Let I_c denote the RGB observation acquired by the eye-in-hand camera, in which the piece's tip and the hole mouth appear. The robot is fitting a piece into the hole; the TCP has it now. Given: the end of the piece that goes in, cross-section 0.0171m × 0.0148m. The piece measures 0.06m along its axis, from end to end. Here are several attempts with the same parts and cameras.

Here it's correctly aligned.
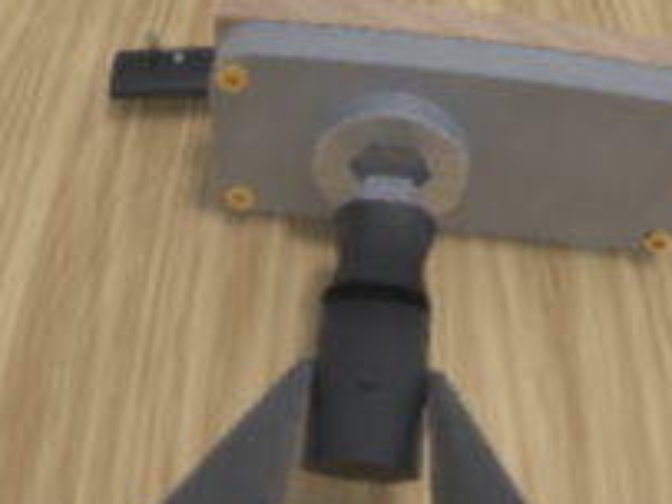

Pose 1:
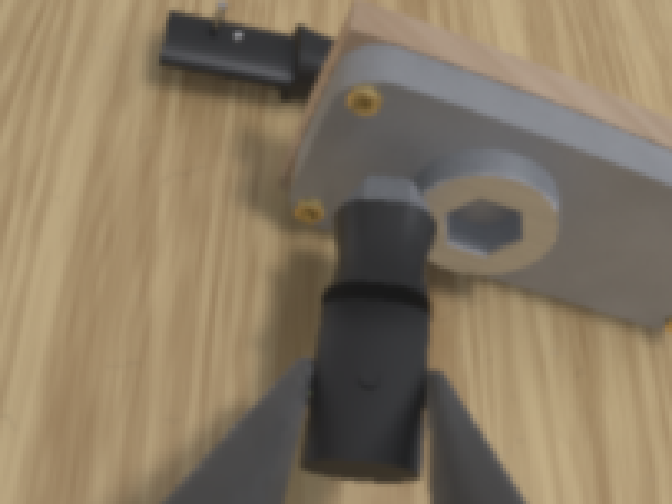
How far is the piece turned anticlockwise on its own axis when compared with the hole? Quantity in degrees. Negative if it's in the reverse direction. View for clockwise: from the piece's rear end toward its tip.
+17
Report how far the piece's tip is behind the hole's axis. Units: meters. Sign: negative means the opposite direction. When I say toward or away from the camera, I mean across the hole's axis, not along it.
-0.0074
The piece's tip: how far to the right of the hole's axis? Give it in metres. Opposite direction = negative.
-0.0196
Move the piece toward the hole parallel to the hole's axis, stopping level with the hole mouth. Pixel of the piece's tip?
(387, 200)
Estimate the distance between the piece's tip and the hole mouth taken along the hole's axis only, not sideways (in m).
0.0005

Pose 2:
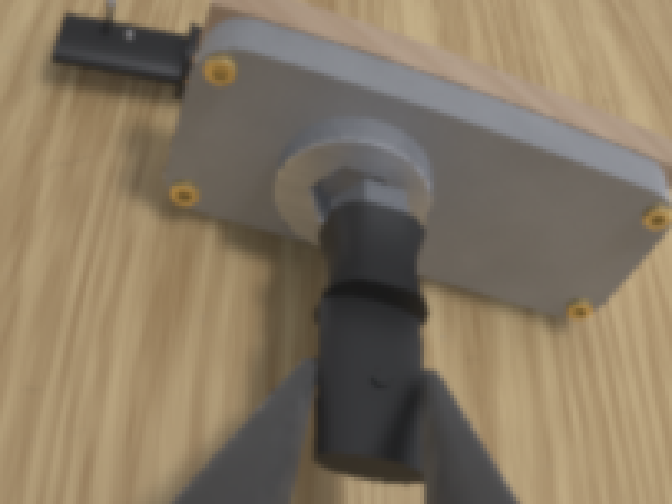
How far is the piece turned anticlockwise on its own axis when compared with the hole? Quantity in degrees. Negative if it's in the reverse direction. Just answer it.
-2
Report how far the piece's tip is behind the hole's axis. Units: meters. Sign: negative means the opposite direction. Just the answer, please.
+0.0001
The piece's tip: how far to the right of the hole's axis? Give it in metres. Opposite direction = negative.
+0.0040
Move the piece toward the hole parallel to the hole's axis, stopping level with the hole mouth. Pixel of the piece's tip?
(371, 202)
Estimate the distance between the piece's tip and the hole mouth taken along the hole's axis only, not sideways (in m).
0.0018

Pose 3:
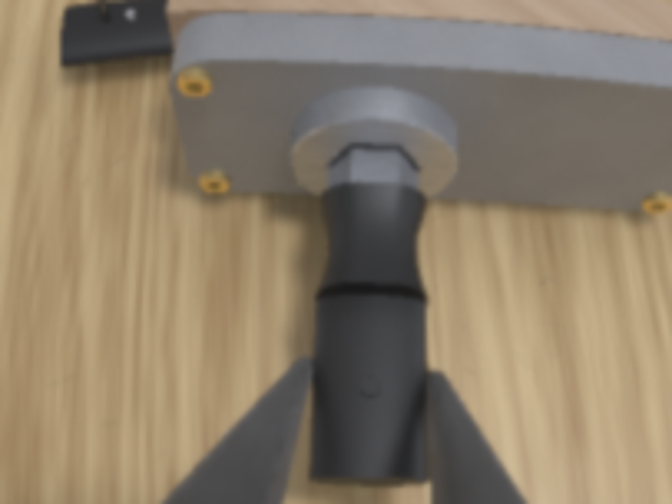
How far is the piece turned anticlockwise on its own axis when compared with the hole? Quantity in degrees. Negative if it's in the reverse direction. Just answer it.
0
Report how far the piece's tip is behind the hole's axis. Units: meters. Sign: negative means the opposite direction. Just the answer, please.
0.0000
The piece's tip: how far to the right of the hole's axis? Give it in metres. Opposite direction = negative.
0.0000
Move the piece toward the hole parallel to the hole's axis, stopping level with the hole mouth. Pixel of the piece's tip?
(373, 167)
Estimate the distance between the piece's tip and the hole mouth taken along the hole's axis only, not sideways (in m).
0.0008

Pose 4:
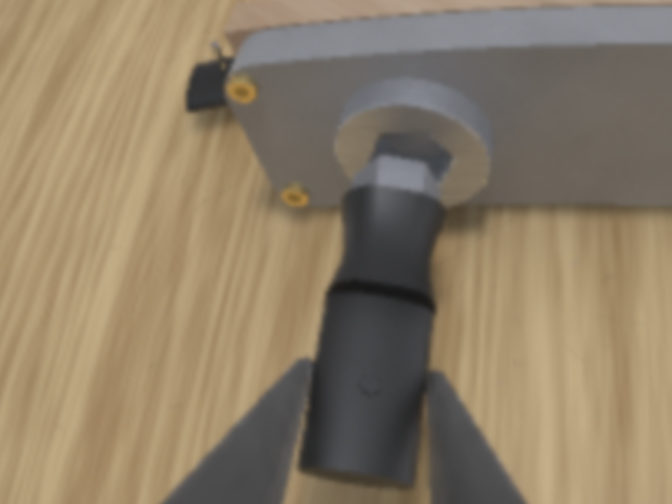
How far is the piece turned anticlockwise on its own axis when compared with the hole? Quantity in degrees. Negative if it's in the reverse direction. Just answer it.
-22
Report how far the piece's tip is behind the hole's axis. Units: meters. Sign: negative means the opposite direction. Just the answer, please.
-0.0035
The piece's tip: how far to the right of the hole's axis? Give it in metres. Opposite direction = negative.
-0.0016
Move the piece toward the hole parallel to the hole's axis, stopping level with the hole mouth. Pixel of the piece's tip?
(406, 146)
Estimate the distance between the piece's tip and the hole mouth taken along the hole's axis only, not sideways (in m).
0.0089

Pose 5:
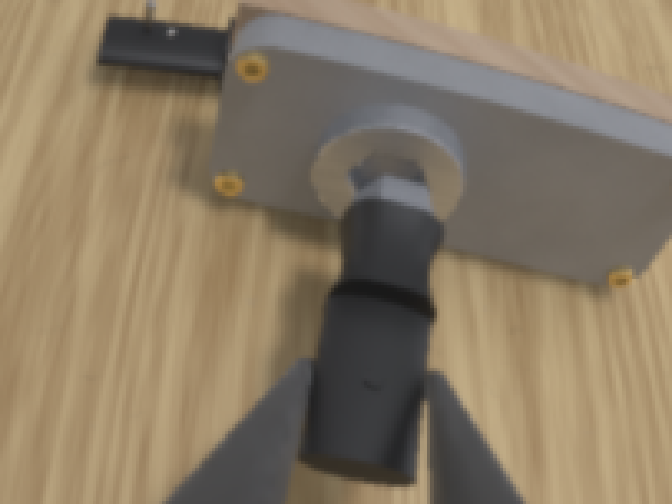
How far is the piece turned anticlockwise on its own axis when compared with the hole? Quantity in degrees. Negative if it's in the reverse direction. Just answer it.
0
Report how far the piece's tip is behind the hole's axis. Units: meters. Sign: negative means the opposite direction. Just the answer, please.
-0.0041
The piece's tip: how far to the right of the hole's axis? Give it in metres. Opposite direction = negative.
+0.0018
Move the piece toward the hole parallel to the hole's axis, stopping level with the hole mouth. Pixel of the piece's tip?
(398, 170)
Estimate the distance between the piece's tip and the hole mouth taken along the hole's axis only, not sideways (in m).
0.0097

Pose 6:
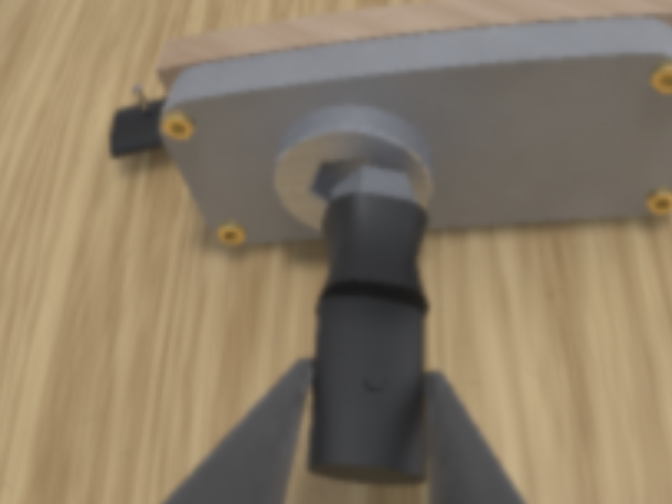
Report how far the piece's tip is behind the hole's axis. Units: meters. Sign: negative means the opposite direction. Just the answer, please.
-0.0026
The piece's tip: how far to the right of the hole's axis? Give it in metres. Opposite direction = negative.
+0.0048
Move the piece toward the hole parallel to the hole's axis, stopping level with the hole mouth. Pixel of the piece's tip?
(377, 181)
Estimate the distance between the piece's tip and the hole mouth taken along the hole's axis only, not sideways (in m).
0.0032

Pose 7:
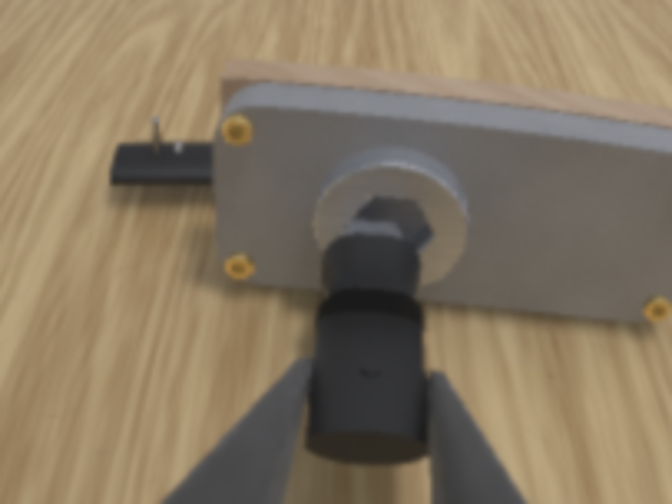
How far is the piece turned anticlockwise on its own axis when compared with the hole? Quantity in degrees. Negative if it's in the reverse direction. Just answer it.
0
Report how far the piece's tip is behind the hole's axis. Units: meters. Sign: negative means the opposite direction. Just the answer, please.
+0.0049
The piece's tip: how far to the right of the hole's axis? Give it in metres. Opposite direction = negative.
-0.0035
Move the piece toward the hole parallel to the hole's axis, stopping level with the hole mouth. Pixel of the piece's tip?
(371, 249)
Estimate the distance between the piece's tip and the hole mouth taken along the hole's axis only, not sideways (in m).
0.0009
